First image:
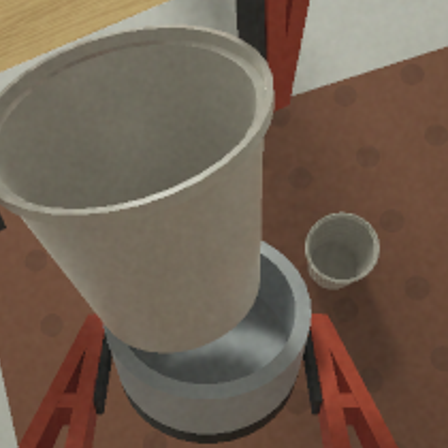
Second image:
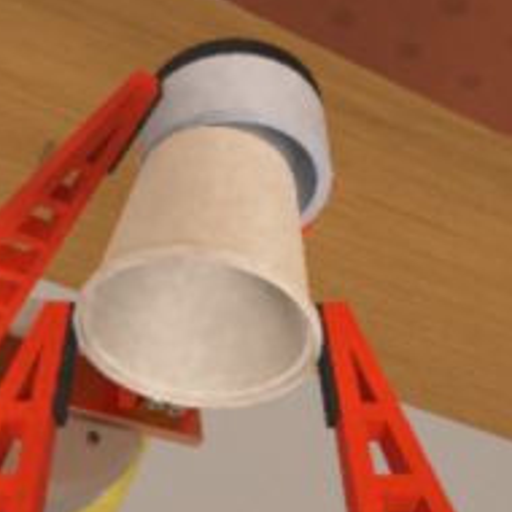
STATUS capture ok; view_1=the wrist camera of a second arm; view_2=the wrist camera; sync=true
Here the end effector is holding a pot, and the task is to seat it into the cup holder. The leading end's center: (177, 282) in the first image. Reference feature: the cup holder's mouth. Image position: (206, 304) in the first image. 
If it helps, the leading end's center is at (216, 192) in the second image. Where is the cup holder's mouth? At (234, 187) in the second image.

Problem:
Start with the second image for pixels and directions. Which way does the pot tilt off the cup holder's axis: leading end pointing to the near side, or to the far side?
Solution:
Far side

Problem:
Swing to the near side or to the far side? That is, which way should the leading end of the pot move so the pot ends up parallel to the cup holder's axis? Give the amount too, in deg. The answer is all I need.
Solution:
6.2° to the near side

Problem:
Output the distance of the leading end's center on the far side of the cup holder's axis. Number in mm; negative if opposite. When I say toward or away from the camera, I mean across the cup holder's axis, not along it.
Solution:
-5

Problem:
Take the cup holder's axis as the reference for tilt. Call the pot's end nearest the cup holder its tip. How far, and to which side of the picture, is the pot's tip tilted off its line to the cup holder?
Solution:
5.7° to the right

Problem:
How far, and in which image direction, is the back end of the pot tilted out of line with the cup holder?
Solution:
5.7° to the left
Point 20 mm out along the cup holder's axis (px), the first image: (204, 242)
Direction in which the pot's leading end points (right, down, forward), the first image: [0.16, 0.57, 0.81]
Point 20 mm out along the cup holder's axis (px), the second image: (236, 255)
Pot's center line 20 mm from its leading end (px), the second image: (207, 258)
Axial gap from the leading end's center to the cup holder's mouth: 6 mm
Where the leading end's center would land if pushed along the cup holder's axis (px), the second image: (216, 172)
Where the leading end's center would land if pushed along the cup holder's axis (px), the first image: (179, 299)
